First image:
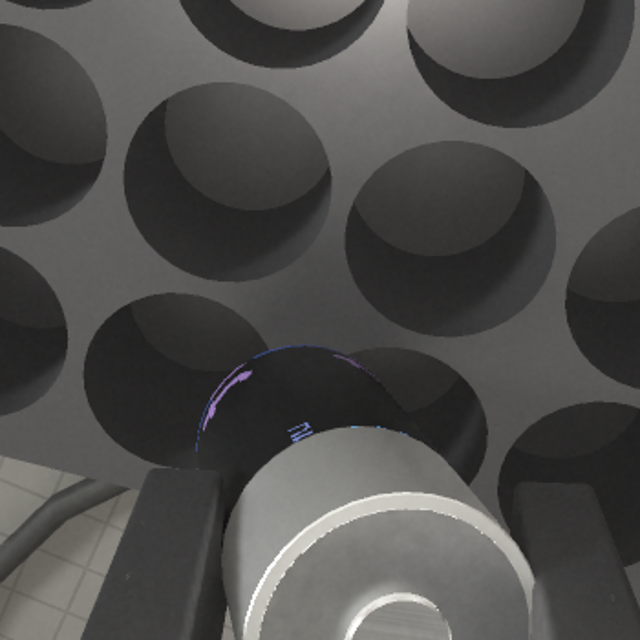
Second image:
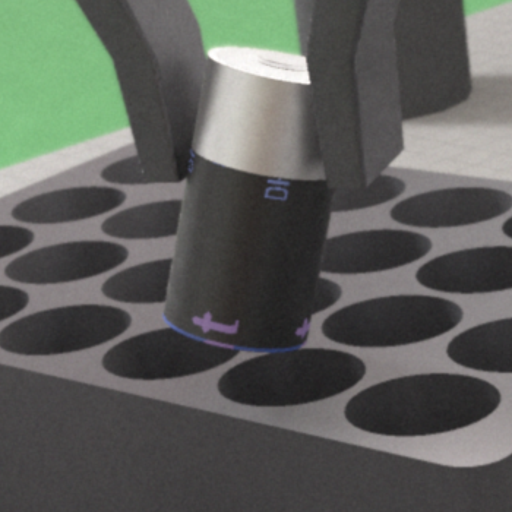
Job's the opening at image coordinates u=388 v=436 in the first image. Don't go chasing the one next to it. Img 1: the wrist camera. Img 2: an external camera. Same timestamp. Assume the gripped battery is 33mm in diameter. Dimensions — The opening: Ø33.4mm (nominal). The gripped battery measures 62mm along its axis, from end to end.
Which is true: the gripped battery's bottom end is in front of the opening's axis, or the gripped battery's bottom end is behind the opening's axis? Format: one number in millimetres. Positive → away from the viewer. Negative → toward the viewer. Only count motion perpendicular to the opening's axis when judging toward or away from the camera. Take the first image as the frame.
-3.1
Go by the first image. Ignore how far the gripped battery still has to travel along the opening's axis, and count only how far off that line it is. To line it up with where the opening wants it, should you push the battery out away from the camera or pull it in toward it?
Push out
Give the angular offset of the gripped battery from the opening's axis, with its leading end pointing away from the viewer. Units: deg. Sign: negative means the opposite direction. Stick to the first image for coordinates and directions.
11.9
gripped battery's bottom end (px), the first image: [298, 443]
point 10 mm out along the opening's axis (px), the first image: [389, 468]
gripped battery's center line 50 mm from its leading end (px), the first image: [371, 593]
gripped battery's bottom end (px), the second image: [235, 328]
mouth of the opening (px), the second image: [291, 376]
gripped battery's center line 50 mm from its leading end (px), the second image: [273, 113]
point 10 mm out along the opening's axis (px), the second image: [286, 335]
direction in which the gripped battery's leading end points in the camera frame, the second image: [-0.17, 0.94, 0.28]
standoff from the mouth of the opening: 9.1 mm
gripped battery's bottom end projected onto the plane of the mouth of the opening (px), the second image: [240, 366]
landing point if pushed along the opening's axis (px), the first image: [301, 415]
